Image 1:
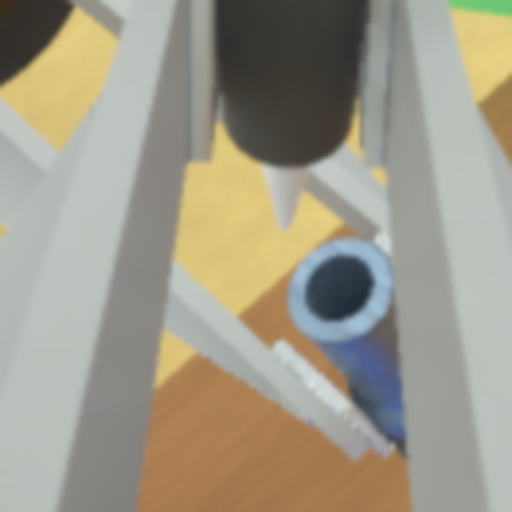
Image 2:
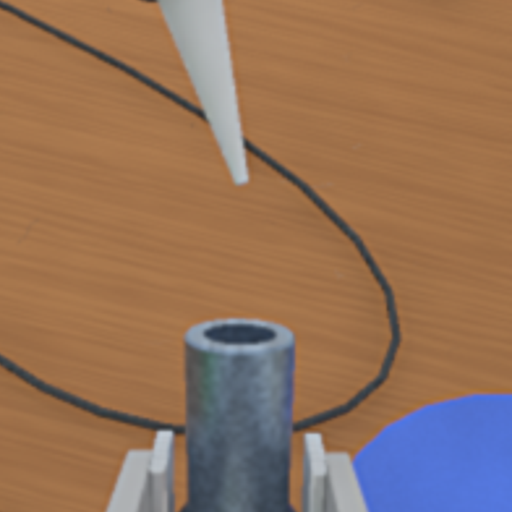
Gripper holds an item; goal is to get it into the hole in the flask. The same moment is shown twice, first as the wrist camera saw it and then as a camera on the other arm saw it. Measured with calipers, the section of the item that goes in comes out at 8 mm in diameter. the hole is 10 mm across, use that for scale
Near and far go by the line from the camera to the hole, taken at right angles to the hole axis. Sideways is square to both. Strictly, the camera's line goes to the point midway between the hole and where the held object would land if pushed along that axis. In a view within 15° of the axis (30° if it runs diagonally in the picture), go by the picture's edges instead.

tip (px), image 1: (284, 224)
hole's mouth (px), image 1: (339, 287)
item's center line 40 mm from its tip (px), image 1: (291, 28)
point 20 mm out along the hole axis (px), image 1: (282, 221)
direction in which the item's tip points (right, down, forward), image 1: [-0.04, 0.56, 0.82]
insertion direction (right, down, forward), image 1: [0.36, 0.51, 0.78]
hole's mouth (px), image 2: (240, 334)
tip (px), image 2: (242, 183)
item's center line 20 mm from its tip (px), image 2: (194, 13)
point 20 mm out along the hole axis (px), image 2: (241, 176)
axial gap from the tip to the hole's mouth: 19 mm
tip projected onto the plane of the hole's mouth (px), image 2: (240, 333)
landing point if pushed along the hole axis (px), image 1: (339, 288)
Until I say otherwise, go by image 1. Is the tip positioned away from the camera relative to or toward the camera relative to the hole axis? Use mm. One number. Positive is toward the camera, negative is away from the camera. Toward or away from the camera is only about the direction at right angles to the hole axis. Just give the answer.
0
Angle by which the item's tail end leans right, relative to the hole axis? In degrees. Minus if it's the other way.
+19
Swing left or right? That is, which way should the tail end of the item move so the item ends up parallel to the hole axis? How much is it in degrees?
left, 19°
